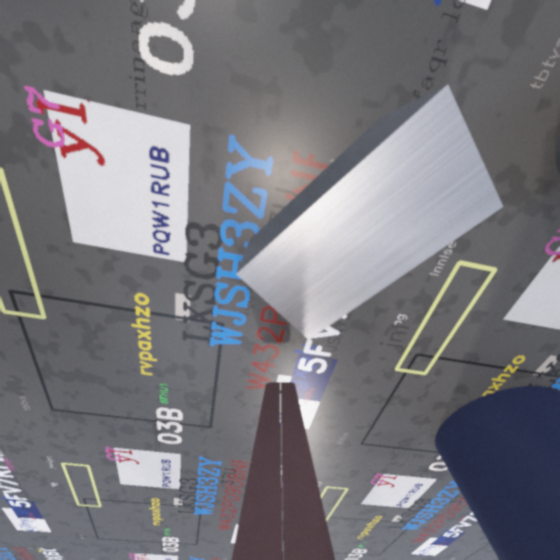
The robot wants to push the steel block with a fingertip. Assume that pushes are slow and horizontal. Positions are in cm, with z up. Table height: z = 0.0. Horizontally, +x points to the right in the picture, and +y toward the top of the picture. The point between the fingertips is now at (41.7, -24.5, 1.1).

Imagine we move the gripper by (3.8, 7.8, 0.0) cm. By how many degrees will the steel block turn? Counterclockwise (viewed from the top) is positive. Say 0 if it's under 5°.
9
